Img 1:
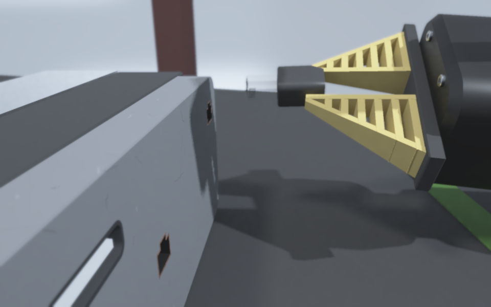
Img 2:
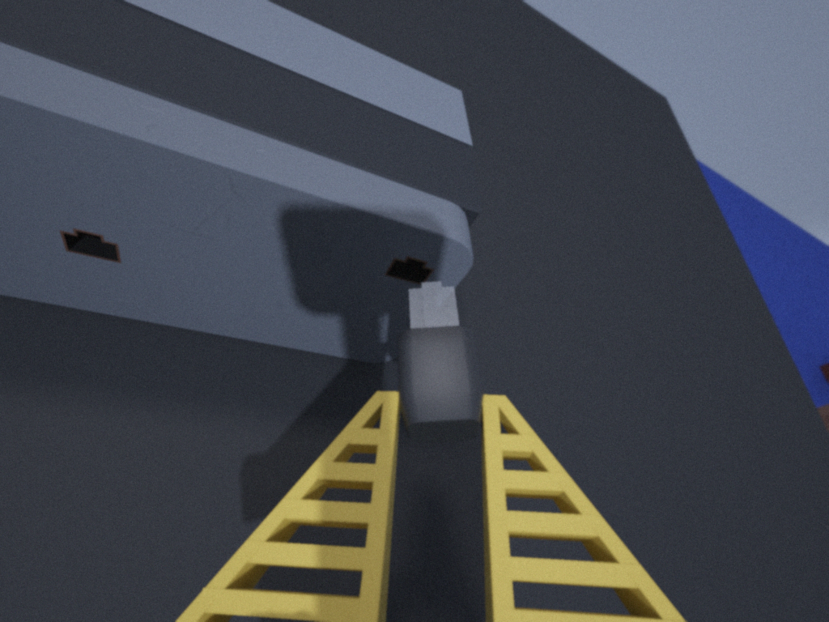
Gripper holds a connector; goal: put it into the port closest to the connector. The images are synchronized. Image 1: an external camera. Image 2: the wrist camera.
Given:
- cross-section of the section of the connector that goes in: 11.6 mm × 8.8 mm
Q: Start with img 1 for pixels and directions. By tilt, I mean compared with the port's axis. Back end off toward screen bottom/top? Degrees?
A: Toward screen top, 1.7°
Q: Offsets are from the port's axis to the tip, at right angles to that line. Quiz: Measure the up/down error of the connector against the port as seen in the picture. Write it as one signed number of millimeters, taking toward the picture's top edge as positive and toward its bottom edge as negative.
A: +13.3 mm
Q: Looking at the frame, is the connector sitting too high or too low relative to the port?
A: Too high
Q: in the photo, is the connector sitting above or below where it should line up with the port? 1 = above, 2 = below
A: 1
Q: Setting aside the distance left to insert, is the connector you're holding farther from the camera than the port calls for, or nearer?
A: Nearer
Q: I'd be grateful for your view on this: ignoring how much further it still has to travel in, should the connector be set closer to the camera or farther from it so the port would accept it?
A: farther
